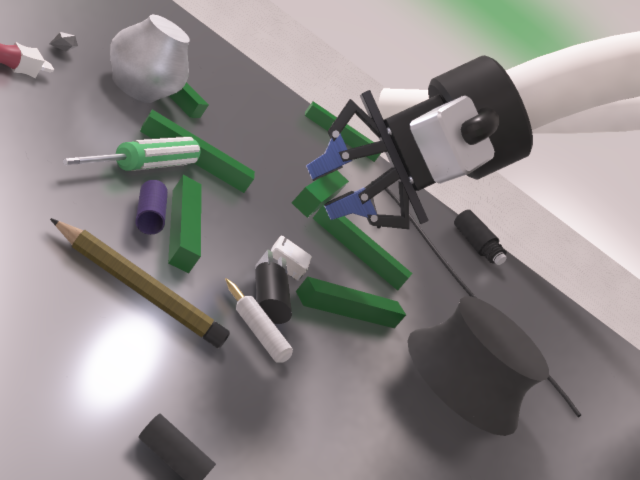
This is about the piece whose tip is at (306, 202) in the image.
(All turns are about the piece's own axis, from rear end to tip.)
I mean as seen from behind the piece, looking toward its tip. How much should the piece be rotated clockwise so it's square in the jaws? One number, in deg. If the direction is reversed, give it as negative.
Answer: -23
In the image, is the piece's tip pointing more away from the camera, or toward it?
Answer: toward
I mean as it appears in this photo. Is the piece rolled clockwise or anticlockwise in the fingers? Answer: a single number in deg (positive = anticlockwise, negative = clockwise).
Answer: 23
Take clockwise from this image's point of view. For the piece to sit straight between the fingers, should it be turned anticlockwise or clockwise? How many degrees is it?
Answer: clockwise, 23 degrees
